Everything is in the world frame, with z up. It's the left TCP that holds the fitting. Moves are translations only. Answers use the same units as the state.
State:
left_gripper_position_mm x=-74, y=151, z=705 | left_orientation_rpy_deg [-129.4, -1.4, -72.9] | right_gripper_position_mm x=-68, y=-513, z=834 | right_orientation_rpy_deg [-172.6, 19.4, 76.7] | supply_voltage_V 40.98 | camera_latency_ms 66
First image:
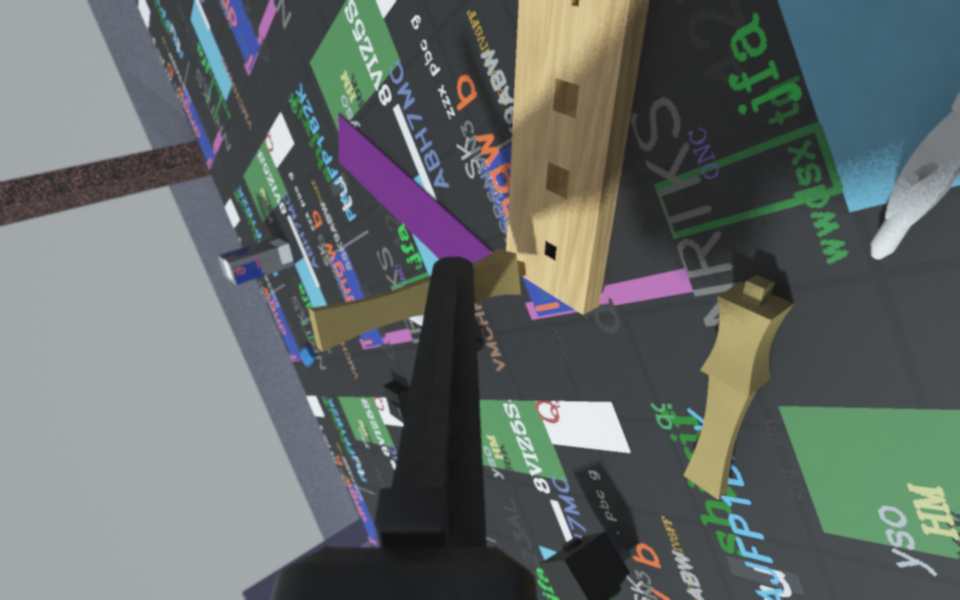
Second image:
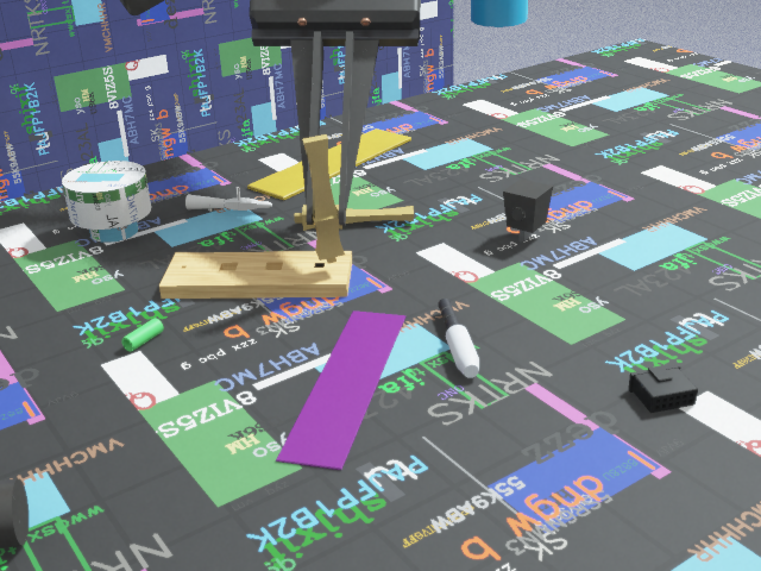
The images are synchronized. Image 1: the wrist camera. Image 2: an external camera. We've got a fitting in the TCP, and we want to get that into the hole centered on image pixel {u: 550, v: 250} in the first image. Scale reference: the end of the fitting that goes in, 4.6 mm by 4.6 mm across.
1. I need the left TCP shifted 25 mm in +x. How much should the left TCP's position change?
x=25, y=0, z=0

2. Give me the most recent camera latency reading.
66 ms

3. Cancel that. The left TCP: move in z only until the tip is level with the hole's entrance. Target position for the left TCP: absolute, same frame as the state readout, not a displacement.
x=-74, y=151, z=699
